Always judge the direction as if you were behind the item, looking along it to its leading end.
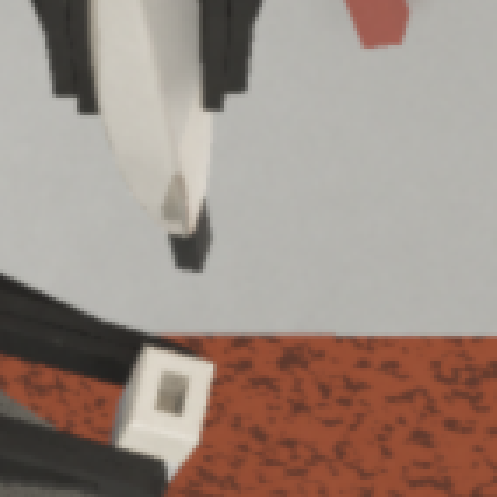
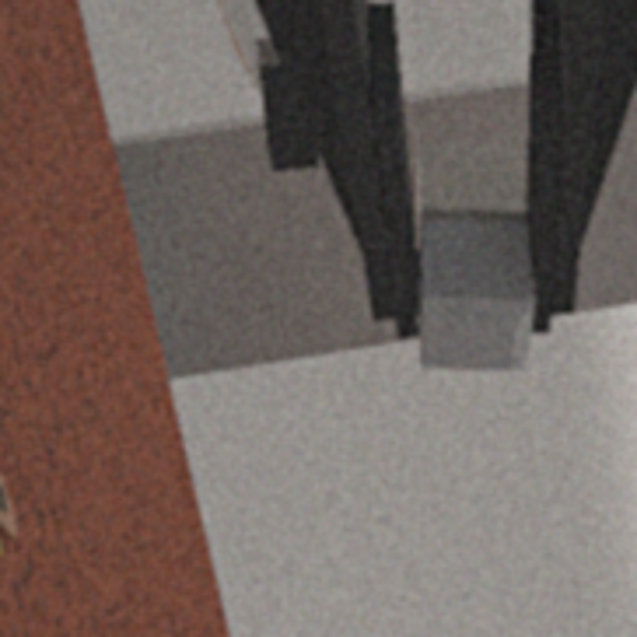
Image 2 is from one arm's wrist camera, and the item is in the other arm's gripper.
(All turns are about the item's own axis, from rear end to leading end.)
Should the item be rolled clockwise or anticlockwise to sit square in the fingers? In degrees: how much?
16.9 degrees anticlockwise
